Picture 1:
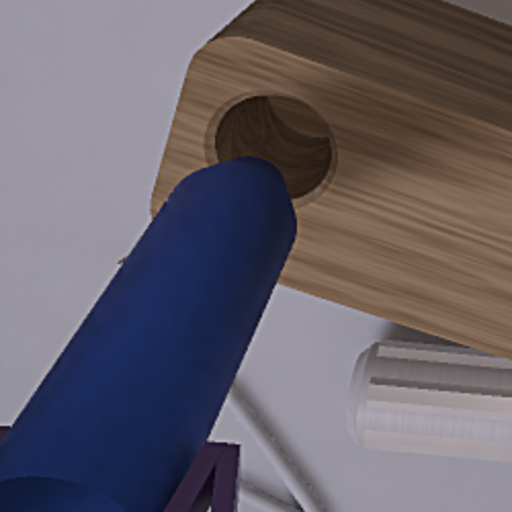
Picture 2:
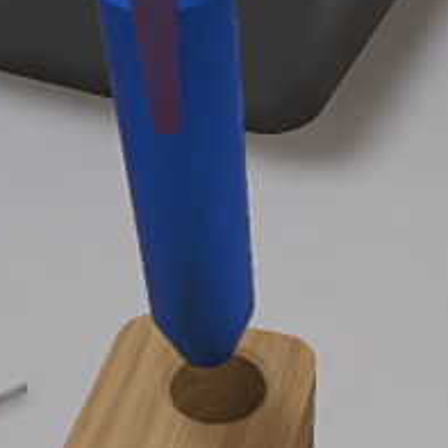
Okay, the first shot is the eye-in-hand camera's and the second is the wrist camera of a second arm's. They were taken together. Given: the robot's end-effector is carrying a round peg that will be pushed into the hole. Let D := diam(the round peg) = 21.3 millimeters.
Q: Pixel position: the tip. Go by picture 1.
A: (251, 186)

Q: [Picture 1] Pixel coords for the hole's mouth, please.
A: (271, 152)

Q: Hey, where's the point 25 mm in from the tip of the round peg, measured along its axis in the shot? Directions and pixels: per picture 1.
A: (210, 260)

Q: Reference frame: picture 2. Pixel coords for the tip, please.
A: (207, 346)

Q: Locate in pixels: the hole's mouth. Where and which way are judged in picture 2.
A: (217, 382)

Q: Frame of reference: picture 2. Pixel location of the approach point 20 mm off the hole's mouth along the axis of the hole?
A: (213, 316)

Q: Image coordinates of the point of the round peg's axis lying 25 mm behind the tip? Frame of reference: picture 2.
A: (197, 261)

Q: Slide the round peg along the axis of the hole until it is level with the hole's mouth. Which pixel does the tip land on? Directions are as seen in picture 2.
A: (209, 383)

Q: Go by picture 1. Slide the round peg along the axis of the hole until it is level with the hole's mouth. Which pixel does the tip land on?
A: (271, 160)

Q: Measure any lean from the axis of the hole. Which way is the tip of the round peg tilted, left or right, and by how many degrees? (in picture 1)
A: Left, 4 degrees

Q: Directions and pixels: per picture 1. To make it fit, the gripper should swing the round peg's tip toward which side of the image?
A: Right

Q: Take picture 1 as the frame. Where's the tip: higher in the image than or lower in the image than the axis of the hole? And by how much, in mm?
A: 1.7 mm lower

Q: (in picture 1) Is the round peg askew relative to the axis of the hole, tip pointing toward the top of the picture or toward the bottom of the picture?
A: up

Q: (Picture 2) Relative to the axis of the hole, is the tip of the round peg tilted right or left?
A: right

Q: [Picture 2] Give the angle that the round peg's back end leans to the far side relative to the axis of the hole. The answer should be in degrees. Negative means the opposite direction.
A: -4

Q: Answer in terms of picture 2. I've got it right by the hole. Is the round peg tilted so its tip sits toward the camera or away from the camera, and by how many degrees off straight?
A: Tip away from the camera, 4°
